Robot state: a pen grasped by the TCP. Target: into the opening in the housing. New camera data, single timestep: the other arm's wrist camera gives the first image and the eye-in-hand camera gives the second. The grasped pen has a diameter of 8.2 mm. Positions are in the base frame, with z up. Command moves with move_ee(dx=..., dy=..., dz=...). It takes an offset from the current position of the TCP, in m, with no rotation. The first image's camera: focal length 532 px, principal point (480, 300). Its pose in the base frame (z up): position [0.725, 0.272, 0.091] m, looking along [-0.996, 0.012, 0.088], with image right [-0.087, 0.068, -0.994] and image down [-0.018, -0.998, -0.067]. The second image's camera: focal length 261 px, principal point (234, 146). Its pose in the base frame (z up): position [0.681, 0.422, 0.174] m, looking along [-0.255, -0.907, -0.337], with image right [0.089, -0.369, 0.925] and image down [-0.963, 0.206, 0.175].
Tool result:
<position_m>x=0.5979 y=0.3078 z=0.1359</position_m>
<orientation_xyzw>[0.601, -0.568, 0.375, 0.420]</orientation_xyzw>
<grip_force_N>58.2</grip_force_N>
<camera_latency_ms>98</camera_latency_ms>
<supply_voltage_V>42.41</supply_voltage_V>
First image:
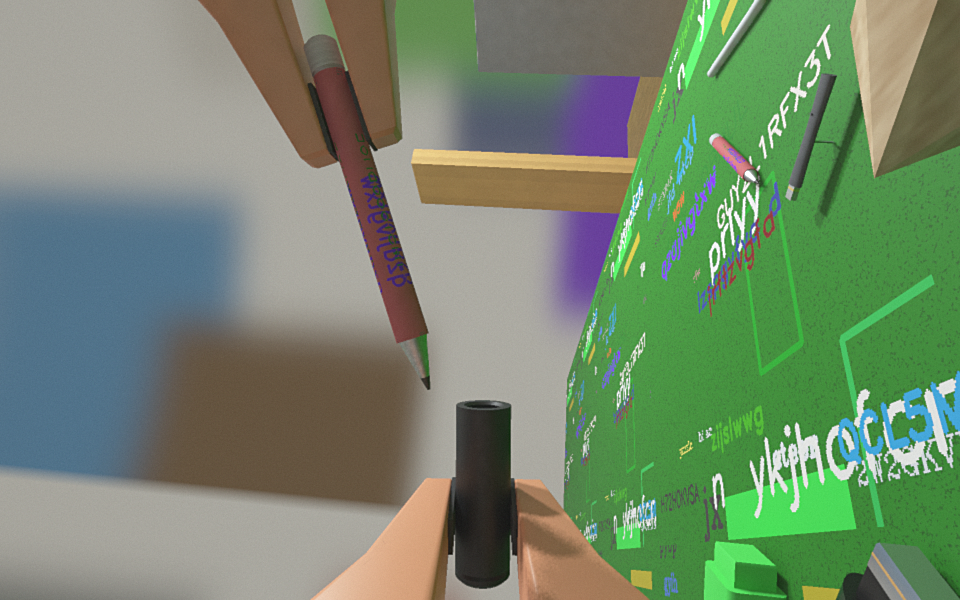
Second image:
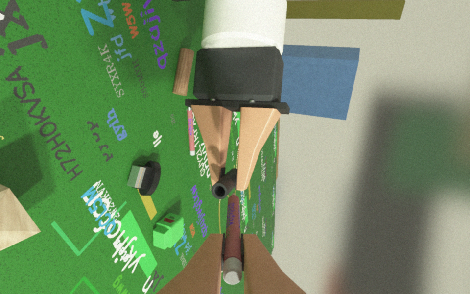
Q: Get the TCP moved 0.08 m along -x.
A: move_ee(dx=-0.0800, dy=0.0000, dz=0.0000)
